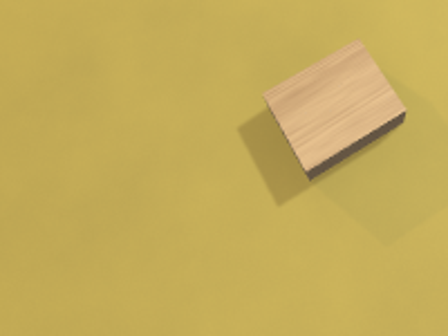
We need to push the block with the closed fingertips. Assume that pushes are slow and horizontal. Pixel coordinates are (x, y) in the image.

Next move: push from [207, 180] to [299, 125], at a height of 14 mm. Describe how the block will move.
It slides along with almost no turn.
